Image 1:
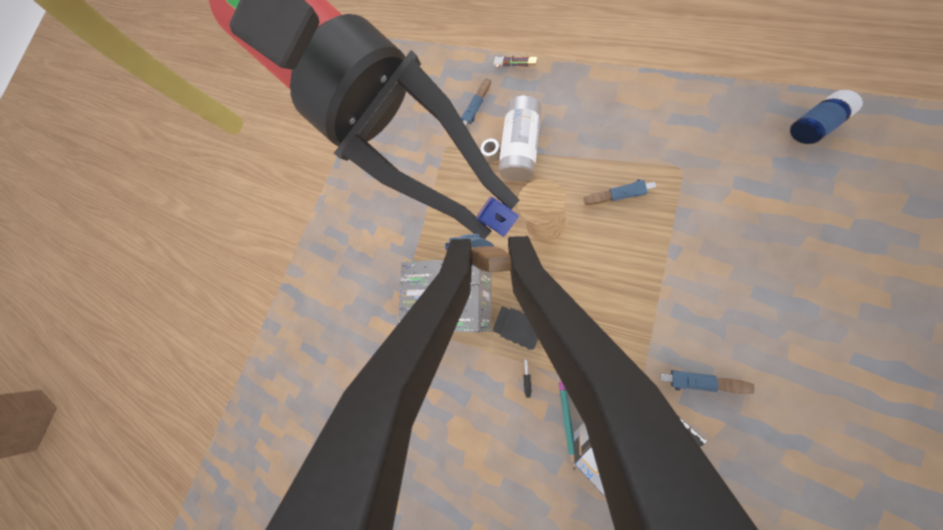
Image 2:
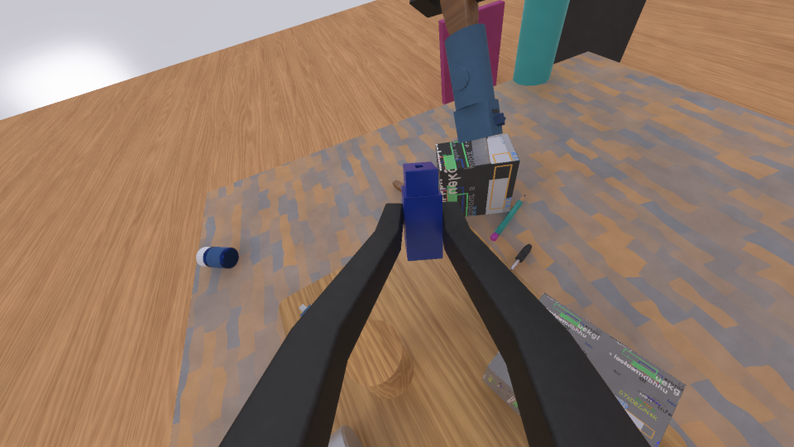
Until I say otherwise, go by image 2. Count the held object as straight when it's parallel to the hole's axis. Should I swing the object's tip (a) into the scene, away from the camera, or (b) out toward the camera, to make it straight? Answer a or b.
a
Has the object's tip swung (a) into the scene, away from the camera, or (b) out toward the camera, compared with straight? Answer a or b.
b
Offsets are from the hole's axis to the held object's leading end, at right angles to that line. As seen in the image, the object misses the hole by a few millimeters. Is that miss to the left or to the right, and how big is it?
To the right, 28.4 mm
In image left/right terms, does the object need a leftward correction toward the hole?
Yes
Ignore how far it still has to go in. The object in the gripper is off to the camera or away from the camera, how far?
To the camera, 6.3 mm.
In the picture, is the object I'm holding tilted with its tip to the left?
No
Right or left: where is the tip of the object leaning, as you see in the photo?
right
